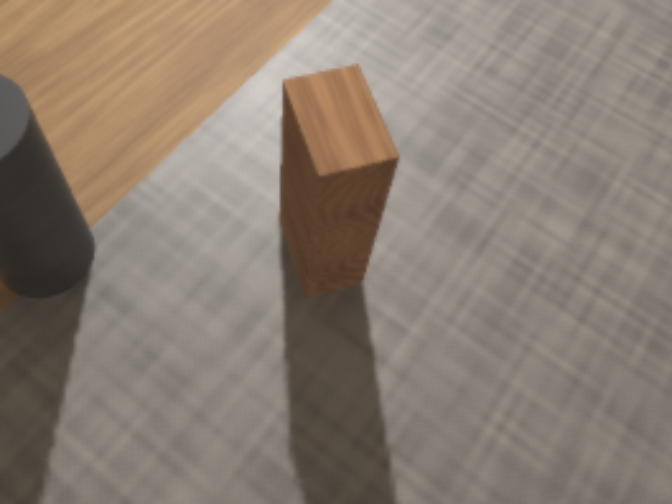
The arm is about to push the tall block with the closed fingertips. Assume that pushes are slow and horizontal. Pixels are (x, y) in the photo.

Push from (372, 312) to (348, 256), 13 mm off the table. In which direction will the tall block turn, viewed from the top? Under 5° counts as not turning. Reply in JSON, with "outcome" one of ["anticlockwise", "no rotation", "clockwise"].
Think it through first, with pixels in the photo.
In the photo, it goes mostly up.
The center of mass is at (328, 194). Projected to the push's height, it's at (322, 236).
The push's line passes right of the center of mass.
Pushing up, right of the center of mass, turns it counterclockwise.
Answer: {"outcome": "anticlockwise"}
